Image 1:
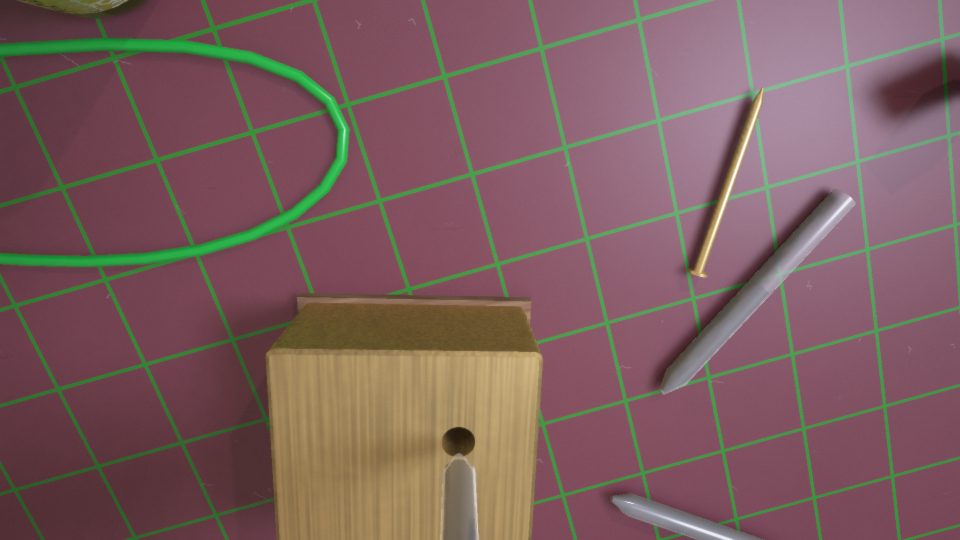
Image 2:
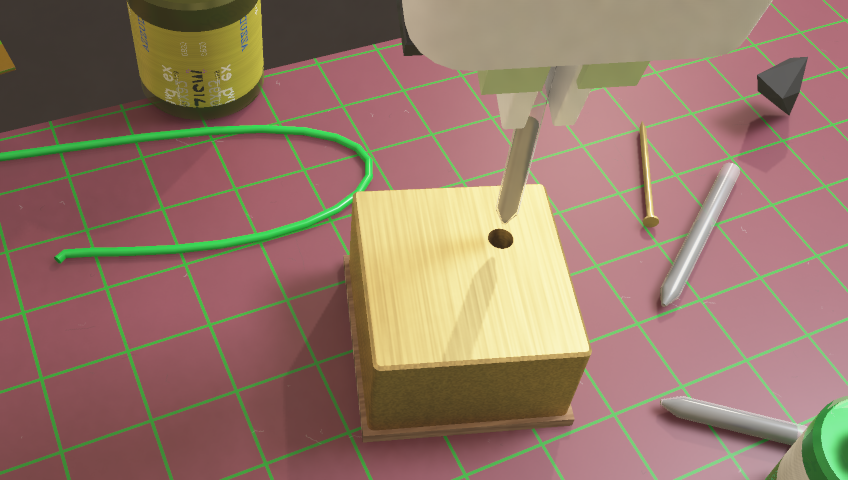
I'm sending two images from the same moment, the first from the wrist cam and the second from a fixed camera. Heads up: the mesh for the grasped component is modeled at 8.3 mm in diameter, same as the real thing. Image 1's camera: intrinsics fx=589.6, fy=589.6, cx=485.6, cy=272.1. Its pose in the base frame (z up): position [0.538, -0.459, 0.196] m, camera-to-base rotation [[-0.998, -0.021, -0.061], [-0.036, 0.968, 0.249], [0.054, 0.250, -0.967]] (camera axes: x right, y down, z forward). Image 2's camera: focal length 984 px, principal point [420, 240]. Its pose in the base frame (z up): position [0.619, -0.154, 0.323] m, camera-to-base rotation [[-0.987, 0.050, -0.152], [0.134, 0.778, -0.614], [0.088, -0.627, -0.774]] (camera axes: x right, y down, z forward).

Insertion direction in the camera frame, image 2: [-0.09, 0.63, 0.77]
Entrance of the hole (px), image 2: [500, 238]
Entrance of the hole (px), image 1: [458, 442]
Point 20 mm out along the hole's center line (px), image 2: [509, 202]
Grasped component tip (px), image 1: [458, 456]
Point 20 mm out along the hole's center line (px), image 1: [459, 484]
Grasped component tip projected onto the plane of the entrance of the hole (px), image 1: [458, 439]
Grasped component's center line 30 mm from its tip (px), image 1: [459, 535]
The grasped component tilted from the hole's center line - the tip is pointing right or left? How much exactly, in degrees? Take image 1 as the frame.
0°
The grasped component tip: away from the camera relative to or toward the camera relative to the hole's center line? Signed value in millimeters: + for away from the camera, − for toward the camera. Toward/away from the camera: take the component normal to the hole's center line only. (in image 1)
-0.7
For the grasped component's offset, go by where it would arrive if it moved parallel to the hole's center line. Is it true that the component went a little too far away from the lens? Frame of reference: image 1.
No
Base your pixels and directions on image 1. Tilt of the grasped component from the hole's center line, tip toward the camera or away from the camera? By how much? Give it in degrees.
Toward, 1°
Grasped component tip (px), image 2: [504, 222]
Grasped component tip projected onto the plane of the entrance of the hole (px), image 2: [500, 237]
